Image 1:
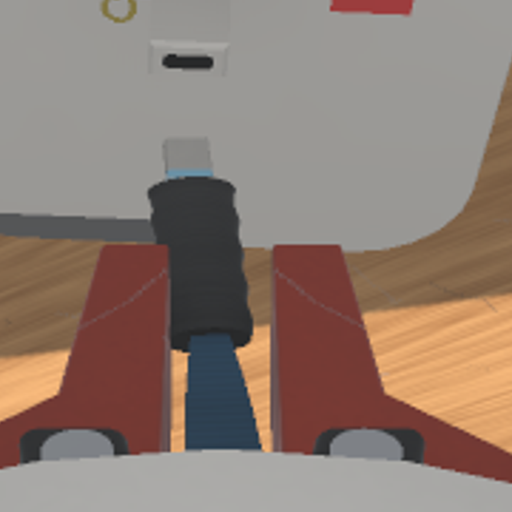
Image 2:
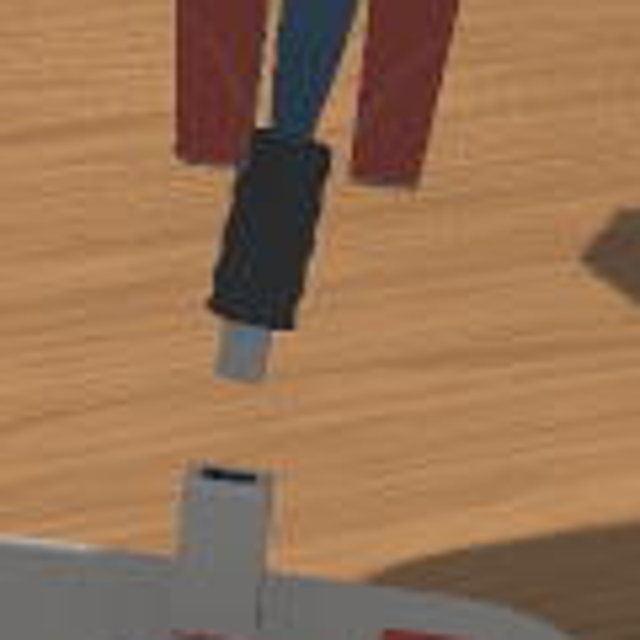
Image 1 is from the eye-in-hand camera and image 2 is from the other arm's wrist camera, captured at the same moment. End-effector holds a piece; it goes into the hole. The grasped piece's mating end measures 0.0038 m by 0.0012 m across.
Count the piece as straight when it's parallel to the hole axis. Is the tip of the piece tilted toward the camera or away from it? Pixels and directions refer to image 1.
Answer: away

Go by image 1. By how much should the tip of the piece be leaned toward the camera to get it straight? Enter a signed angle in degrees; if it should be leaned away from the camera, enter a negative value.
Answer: 2°

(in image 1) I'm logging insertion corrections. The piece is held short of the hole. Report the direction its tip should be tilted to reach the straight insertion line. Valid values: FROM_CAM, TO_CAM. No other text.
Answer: TO_CAM

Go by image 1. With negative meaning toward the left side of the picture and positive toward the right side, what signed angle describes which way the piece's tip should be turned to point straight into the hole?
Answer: +6°
